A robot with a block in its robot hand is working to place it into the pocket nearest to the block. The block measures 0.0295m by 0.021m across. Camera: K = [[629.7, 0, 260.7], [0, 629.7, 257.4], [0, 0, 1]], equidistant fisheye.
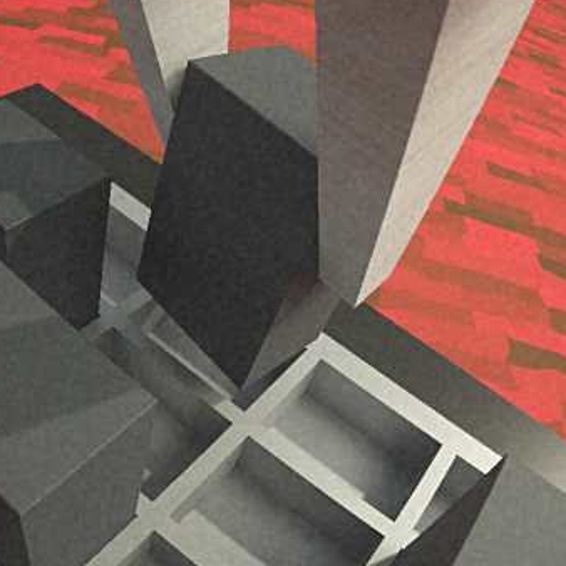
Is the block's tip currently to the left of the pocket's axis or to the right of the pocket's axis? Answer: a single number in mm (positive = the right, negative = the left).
0
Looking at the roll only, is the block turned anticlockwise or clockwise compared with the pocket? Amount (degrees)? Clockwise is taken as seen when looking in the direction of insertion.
clockwise, 8°
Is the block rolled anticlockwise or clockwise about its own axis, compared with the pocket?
clockwise
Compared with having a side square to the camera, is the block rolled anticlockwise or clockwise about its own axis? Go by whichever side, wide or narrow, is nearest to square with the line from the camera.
clockwise
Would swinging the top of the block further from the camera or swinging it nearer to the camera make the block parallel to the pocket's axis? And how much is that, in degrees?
0°
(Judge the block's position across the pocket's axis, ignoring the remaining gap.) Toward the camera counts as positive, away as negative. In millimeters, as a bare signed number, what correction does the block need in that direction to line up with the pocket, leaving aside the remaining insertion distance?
-1
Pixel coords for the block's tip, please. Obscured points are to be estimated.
[226, 310]
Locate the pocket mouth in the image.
[217, 333]
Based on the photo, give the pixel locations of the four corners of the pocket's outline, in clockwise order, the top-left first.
[125, 317], [196, 267], [307, 348], [244, 412]
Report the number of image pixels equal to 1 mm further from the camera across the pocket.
3.8
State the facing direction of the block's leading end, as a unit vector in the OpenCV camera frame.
[-0.28, 0.70, 0.66]
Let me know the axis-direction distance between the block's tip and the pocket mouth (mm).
8 mm
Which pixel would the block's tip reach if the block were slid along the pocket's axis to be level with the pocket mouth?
[218, 337]
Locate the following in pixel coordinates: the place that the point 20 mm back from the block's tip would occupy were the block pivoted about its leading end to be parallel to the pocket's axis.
[251, 231]
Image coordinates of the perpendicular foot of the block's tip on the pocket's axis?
[226, 306]
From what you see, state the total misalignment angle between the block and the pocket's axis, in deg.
3°
